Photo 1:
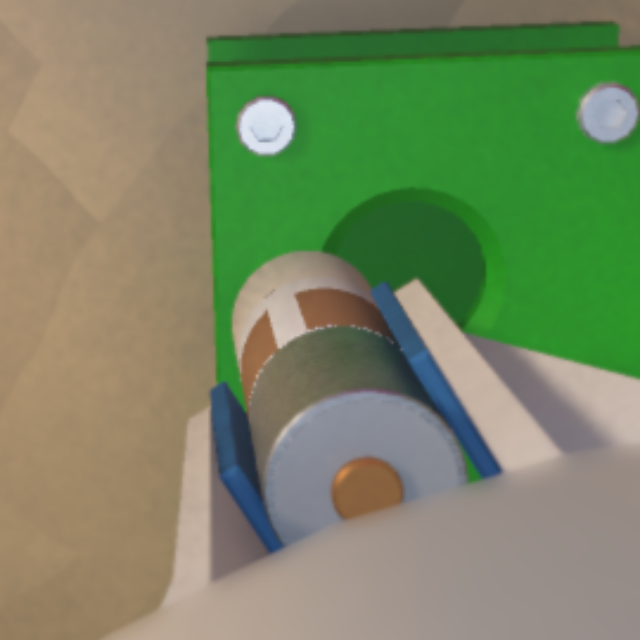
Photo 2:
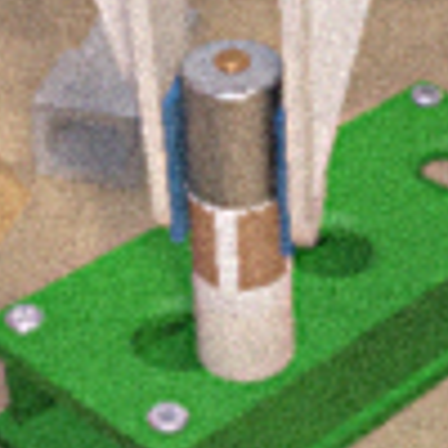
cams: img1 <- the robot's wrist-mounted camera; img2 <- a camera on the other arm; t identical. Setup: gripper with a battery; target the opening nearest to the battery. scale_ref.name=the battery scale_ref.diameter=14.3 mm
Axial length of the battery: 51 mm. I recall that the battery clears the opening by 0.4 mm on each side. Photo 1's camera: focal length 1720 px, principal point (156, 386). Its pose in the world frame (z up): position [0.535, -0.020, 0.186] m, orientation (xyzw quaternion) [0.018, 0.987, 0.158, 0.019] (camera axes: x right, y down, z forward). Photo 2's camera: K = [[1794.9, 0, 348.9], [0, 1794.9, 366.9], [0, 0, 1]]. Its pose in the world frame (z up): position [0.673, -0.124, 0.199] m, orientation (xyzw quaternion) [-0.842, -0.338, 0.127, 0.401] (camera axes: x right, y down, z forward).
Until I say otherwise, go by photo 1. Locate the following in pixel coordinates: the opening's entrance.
(410, 281)
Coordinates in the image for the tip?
(305, 322)
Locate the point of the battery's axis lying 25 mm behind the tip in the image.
(330, 391)
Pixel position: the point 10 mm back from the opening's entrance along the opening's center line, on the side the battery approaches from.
(422, 309)
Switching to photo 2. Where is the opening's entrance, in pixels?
(181, 332)
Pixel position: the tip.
(246, 351)
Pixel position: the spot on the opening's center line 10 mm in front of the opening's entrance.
(181, 281)
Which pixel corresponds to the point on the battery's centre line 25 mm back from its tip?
(239, 217)
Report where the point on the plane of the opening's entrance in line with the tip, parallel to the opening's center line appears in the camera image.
(245, 353)
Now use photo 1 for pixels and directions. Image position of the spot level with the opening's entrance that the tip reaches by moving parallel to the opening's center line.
(305, 320)
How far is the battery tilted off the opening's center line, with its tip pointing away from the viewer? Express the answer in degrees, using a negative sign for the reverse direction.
2.0
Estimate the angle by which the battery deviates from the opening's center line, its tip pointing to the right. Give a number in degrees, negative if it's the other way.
-2.6
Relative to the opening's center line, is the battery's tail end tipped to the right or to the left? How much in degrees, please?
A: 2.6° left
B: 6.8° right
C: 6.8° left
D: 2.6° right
D
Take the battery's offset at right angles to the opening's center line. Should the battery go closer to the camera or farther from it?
Closer
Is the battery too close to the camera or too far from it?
Too far
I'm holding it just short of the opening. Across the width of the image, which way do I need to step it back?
To the right.
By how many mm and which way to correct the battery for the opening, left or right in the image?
11 mm right
